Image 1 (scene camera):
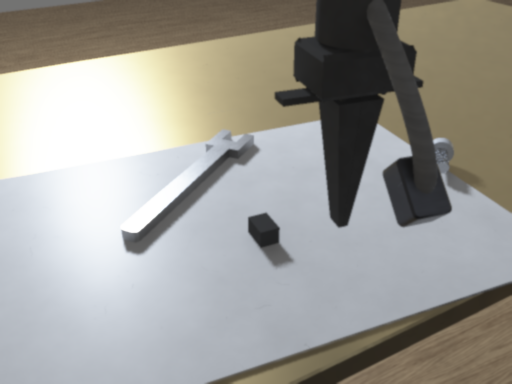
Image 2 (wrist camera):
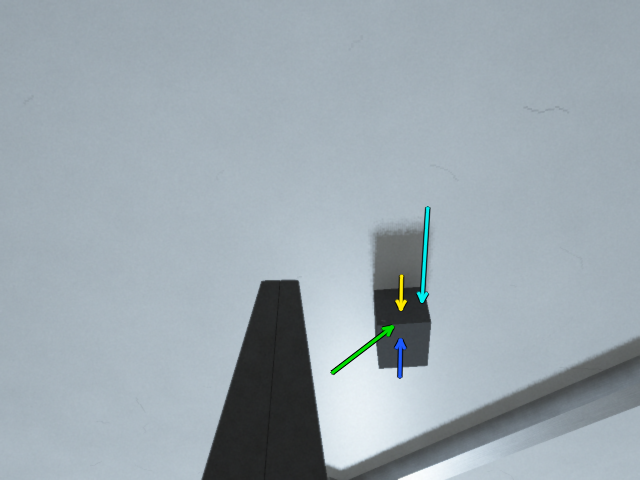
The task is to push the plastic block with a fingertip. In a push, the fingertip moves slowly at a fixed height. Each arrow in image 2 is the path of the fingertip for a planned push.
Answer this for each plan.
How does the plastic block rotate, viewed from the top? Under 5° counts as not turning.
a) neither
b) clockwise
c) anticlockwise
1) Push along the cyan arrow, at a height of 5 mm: b
